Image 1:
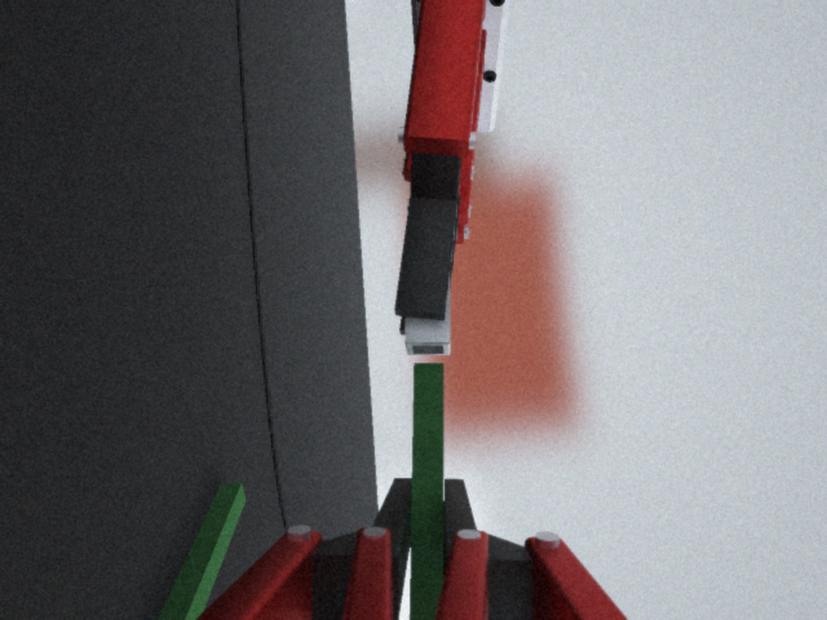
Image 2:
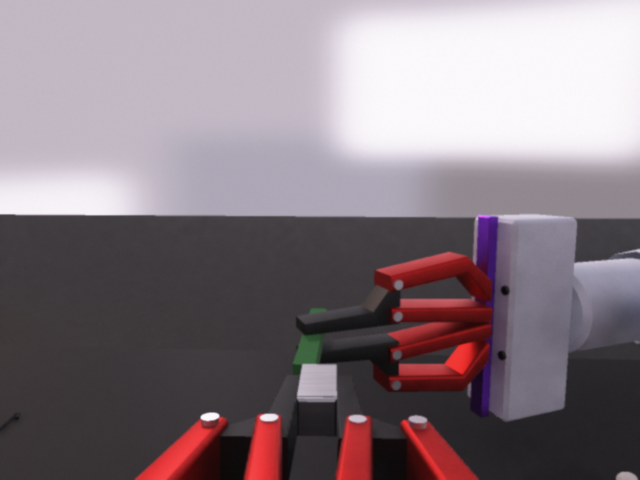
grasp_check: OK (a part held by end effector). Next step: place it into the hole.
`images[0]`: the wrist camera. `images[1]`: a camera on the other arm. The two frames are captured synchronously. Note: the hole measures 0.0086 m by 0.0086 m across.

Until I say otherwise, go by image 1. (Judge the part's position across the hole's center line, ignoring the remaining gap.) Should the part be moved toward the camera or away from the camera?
toward the camera
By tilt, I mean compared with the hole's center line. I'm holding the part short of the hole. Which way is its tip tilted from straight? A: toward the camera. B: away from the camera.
B
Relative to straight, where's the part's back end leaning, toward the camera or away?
It's leaning toward the camera.
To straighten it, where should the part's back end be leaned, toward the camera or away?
It should be leaned away from the camera.
